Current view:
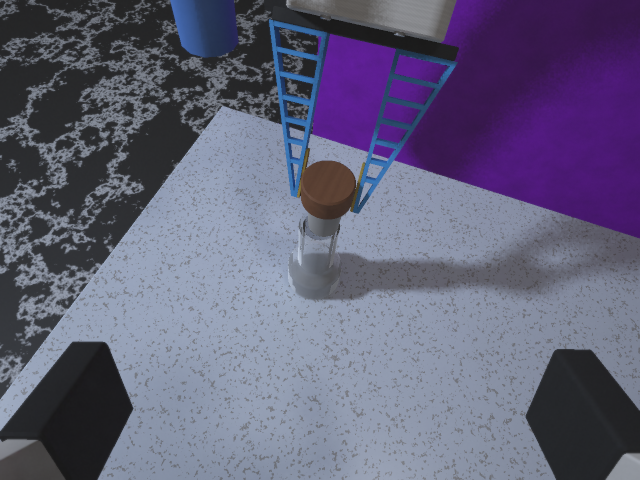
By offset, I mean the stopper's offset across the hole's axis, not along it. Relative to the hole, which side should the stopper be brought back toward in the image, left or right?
Left
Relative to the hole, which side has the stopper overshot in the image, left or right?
Right
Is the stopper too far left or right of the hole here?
right
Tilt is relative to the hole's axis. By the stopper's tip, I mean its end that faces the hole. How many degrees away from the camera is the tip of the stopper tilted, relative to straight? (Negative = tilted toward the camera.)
2.3°
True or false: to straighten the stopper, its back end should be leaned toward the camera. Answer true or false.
false
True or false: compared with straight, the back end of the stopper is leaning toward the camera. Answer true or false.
true
